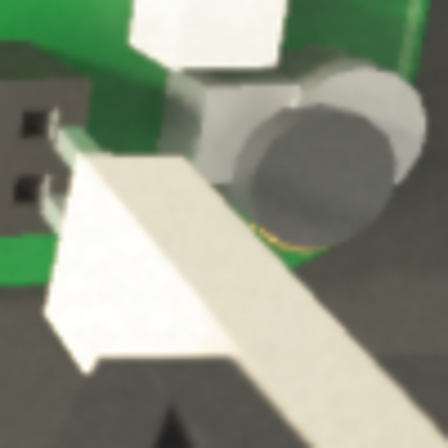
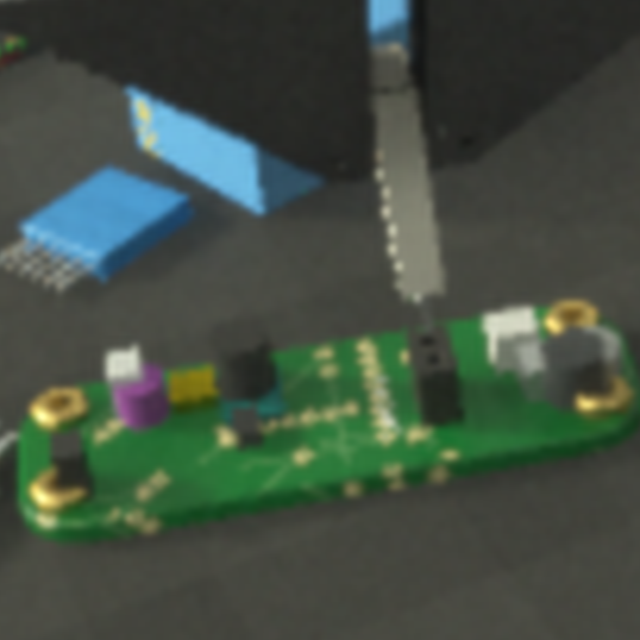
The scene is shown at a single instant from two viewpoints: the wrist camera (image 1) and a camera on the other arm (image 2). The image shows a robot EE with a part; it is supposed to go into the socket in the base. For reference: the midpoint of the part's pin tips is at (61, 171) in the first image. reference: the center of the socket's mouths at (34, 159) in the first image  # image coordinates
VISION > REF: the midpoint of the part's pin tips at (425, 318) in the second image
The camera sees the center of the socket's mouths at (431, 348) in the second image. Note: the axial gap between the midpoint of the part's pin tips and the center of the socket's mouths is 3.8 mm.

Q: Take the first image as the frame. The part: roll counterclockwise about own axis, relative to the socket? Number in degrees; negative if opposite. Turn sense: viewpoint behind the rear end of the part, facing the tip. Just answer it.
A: -2
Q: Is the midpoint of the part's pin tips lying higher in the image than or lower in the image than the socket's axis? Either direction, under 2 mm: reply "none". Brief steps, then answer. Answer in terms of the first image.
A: Tip at (61, 171), socket at (34, 159)
Gap along the axis ≈ 3.8 mm
Pushed straight in, it lands at (32, 147)
Its miss has a component of 11.4 px up in the image
Scale that way ≈ 19.09 px/mm
Offset = 11.4 / 19.09 = 0.6 mm
Answer: none
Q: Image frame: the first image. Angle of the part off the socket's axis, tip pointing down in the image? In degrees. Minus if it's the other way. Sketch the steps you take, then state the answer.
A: Tip at (61, 171)
10 mm back along its center line: (135, 265)
If it were straight, that would be at (151, 241)
The difference has a component of 24.5 px down in the image
At about 21.6 px/mm, that's 24.5 / 21.6 = 1.1 mm
Its rear end leans asin(1.1 / 10) = 6° that way, so its tip points up in the image
Answer: -6
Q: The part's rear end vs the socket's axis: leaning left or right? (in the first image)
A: left
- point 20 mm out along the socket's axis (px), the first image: (219, 306)
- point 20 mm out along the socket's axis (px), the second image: (415, 197)
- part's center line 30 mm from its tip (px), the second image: (391, 99)
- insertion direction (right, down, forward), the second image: [0.02, 0.77, 0.64]
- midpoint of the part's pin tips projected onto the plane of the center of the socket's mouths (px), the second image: (428, 345)
